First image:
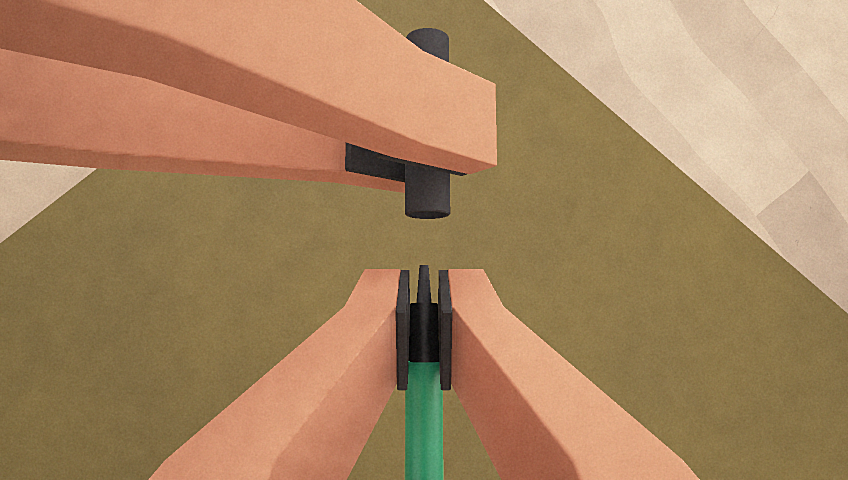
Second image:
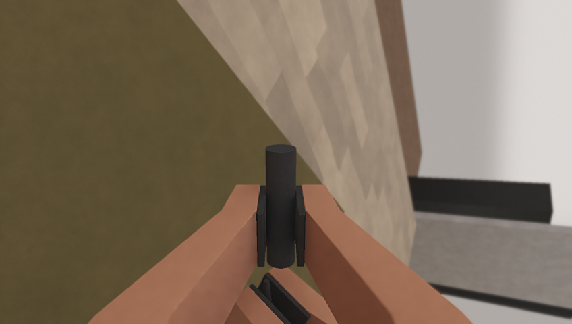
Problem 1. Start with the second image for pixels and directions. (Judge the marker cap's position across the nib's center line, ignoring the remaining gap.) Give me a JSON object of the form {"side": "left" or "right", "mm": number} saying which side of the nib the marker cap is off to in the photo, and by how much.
{"side": "right", "mm": 5.8}
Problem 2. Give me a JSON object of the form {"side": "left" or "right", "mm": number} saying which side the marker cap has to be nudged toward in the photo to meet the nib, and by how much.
{"side": "left", "mm": 5.8}
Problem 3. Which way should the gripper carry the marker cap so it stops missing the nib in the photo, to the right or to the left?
It should carry it to the left.
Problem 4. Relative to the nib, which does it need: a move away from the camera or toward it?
away
